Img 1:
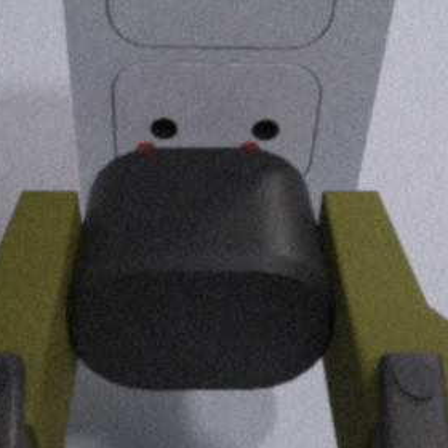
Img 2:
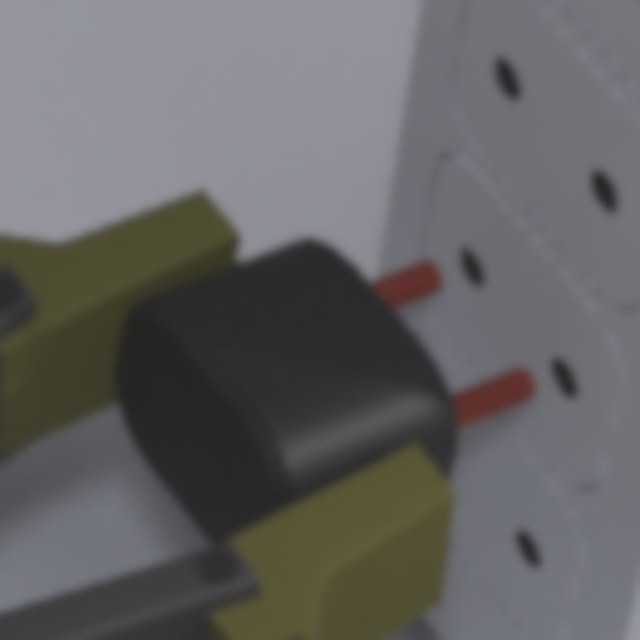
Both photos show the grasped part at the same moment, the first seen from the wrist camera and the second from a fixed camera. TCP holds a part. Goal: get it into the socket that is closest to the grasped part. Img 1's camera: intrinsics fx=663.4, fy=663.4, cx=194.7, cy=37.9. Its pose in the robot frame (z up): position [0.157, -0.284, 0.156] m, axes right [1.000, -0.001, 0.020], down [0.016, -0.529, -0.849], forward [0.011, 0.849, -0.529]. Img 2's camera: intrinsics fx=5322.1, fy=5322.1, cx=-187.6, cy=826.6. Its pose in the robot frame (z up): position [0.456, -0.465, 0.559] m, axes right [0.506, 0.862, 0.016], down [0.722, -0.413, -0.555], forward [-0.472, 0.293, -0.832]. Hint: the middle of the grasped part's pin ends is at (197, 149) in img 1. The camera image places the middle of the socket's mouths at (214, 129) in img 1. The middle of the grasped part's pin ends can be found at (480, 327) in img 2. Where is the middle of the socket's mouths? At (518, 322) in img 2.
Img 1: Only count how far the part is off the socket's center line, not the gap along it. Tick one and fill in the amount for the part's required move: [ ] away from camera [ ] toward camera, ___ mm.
Toward camera, 2.5 mm
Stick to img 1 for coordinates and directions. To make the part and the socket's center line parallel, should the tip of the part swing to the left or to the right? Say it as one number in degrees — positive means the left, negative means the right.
-1
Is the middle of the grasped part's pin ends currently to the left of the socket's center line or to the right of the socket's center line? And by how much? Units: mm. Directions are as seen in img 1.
3.3 mm left
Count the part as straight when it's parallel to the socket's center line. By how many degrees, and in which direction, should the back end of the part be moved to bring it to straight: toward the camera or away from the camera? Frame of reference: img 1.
6°, away from the camera
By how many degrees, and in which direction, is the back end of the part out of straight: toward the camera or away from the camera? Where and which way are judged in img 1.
6°, toward the camera
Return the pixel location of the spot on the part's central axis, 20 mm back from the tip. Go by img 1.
(199, 224)
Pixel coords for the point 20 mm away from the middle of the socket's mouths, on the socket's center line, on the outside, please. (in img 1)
(218, 209)
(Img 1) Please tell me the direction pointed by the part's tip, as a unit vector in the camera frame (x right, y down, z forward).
[-0.01, -0.44, 0.90]
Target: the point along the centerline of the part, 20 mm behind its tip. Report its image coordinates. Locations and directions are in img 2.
(341, 383)
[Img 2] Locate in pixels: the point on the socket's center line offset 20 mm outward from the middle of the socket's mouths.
(375, 389)
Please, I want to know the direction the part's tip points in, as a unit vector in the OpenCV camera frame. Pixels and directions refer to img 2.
[0.85, -0.36, 0.38]
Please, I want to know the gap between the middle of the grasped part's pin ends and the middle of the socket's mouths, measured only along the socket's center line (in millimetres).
2.7
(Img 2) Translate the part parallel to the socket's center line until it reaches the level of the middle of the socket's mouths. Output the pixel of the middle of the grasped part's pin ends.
(500, 318)
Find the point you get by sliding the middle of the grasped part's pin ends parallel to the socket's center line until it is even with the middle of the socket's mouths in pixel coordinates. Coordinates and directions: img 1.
(197, 140)
